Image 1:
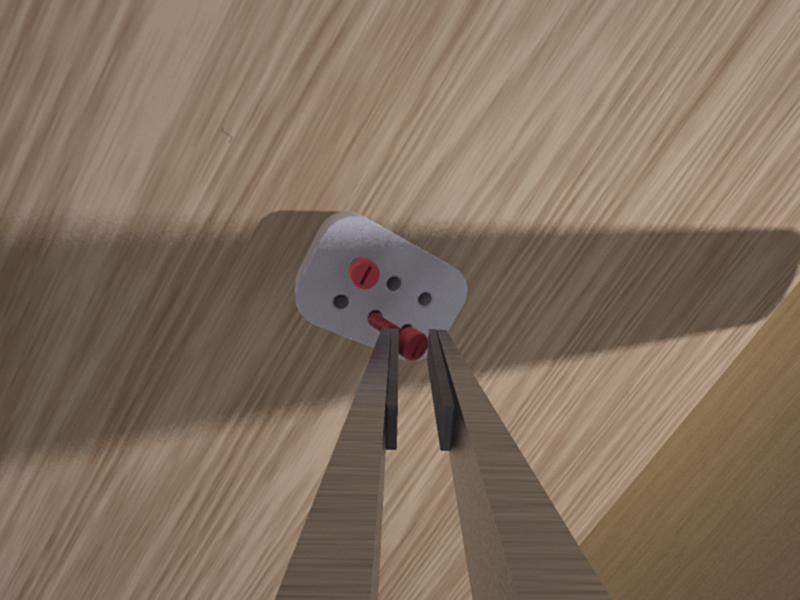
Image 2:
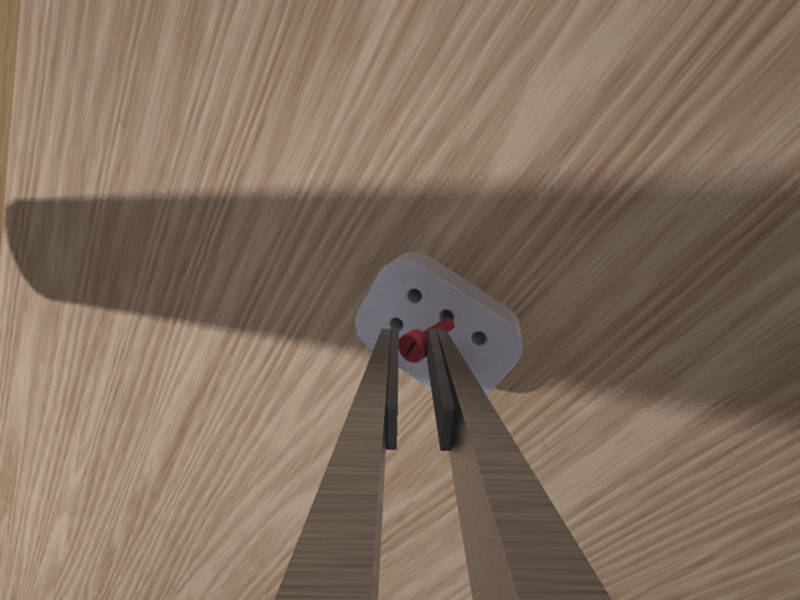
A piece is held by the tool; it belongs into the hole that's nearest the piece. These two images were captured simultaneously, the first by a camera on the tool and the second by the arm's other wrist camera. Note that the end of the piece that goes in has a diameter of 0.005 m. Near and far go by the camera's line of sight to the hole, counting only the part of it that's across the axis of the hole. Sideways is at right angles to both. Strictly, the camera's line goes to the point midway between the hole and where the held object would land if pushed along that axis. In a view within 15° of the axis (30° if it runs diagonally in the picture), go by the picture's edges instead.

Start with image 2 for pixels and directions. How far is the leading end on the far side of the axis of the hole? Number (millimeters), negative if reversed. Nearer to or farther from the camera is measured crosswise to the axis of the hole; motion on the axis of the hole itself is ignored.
0.4
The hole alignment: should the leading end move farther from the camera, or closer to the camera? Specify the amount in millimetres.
0.4 mm closer
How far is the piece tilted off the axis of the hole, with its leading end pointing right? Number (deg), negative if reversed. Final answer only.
18
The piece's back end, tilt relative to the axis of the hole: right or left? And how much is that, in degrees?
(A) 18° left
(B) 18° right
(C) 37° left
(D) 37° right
A
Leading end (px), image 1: [373, 319]
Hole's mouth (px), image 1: [375, 317]
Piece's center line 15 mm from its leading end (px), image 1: [397, 334]
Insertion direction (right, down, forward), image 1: [-0.27, -0.32, 0.91]
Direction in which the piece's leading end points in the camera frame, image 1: [-0.57, -0.29, 0.77]
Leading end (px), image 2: [448, 324]
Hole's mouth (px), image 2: [446, 317]
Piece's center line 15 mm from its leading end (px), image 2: [427, 337]
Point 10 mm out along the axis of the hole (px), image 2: [441, 327]
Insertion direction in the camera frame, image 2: [0.27, -0.30, 0.91]
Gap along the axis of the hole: 3.7 mm
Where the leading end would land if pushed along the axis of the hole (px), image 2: [450, 320]
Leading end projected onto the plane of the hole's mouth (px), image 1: [371, 315]
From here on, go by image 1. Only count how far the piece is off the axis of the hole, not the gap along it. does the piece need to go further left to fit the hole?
no
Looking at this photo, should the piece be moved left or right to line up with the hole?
It should be moved right.
